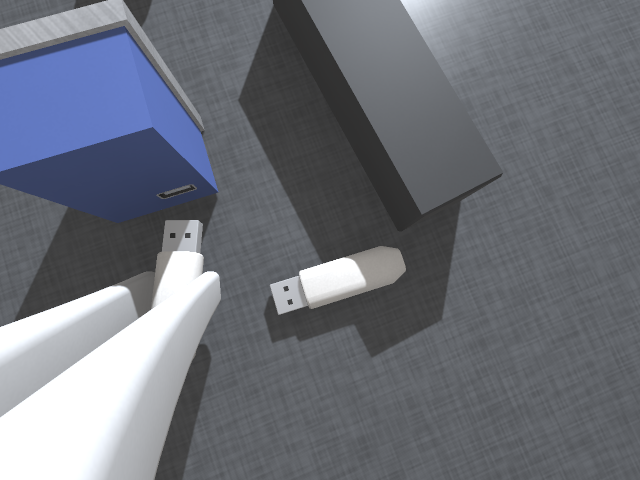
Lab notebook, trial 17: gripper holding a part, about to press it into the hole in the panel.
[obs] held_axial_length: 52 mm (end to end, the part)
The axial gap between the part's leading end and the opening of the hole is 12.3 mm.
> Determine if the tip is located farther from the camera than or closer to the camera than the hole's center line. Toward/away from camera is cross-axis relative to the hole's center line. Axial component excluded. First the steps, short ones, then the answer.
Tip at (184, 222), hole at (177, 191)
Gap along the axis ≈ 12.3 mm
Pushed straight in, it lands at (175, 190)
Its miss has a component of 1.6 px closer to the camera
Scale that way ≈ 1.04 px/mm
Offset = 1.6 / 1.04 = 1.5 mm
Final answer: closer
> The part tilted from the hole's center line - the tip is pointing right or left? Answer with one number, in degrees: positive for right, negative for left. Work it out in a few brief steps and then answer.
Tip at (184, 222)
20 mm back along its center line: (178, 276)
If it were straight, that would be at (199, 274)
The difference has a component of 20.2 px left
At about 3.07 px/mm, that's 20.2 / 3.07 = 6.6 mm
Its rear end leans asin(6.6 / 20) = 19° that way, so its tip points right
Final answer: 19
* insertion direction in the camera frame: [-0.31, -0.95, 0.11]
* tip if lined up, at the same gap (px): (186, 222)
